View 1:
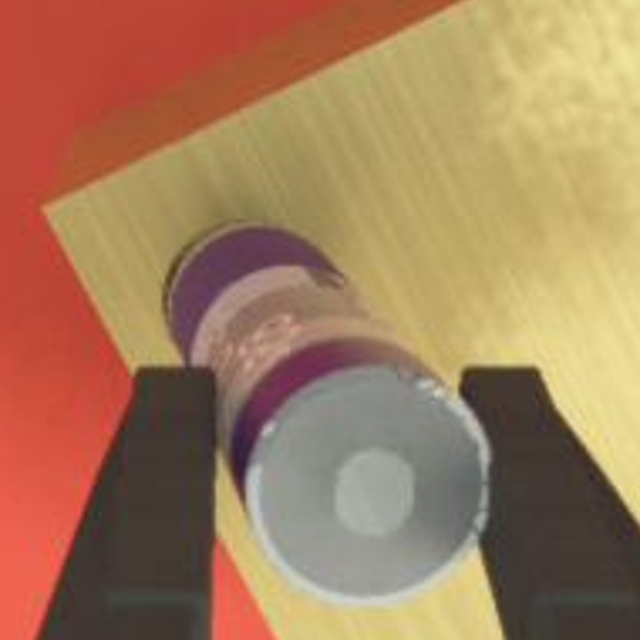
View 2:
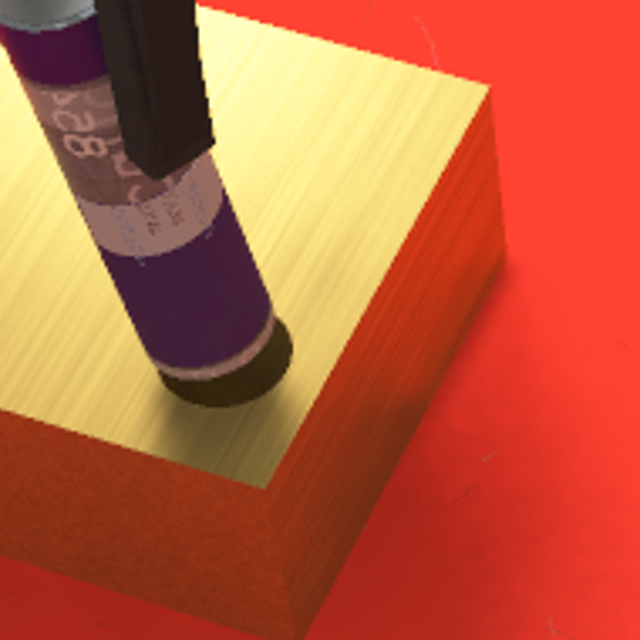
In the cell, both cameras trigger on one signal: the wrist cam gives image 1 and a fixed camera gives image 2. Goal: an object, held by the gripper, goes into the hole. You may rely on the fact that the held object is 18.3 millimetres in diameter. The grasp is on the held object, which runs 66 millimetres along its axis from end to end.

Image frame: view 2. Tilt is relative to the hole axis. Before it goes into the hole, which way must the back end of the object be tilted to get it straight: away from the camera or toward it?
The back end must be tilted 3.6° toward the camera.

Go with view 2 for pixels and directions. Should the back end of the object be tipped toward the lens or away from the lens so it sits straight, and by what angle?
Toward the lens, 3.6°

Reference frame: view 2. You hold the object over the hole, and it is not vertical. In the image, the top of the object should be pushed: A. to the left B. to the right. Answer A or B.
B

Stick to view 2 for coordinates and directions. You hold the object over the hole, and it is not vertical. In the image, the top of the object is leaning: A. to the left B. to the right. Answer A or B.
A

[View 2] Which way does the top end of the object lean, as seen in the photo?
Left

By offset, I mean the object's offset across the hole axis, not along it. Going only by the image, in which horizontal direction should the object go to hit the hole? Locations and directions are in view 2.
Rightward
